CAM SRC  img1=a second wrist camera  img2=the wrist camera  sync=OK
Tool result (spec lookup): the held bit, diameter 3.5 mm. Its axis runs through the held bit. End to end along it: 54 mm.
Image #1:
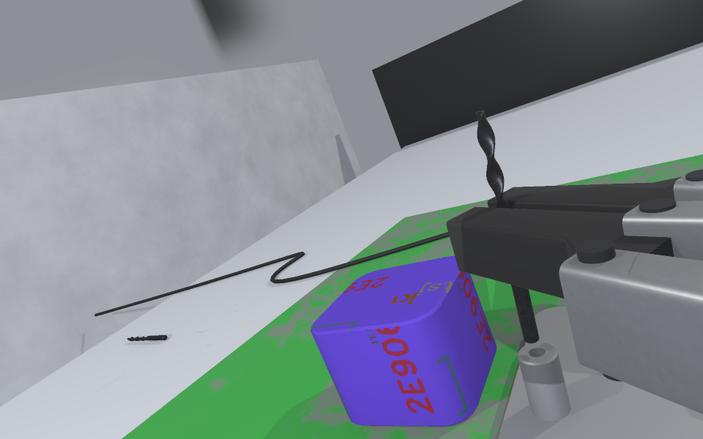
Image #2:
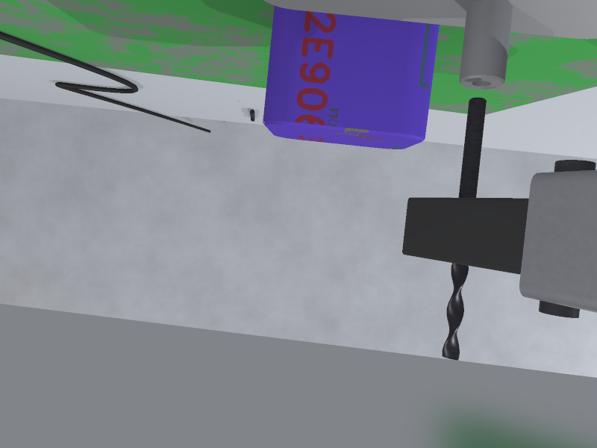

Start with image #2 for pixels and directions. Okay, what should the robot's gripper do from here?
It's lined up and straight, so guide it straight in.

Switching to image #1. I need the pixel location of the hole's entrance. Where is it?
(536, 352)

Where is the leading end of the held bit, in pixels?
(531, 340)

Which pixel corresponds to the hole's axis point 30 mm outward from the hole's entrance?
(507, 234)

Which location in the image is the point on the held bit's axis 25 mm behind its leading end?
(509, 241)

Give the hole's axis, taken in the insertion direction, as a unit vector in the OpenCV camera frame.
[0.30, 0.92, 0.23]

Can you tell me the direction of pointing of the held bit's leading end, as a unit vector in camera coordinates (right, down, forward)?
[0.29, 0.93, 0.24]

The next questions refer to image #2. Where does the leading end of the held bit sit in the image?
(477, 99)

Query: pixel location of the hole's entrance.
(481, 83)

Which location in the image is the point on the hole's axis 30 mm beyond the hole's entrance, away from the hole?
(465, 226)

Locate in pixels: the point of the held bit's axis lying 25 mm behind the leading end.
(465, 217)

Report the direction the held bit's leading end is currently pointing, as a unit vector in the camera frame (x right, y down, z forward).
[0.11, -0.99, 0.01]

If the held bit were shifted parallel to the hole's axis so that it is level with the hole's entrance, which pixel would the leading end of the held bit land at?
(479, 84)

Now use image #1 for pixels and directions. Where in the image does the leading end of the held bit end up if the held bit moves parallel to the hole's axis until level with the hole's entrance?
(534, 351)
